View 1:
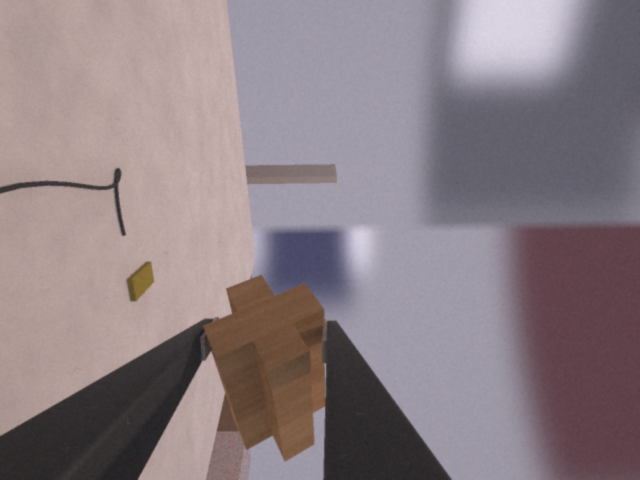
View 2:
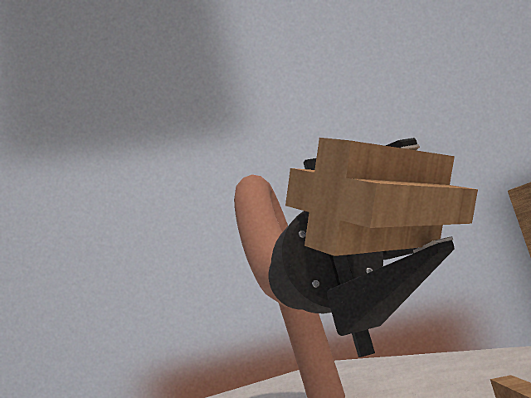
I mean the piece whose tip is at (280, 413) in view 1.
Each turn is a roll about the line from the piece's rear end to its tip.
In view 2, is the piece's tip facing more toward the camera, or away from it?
Toward

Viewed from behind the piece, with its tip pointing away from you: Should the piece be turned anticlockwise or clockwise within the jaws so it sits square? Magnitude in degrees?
Clockwise, 31 degrees

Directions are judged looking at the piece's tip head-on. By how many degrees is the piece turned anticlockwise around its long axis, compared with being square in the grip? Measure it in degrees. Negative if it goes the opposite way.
-31
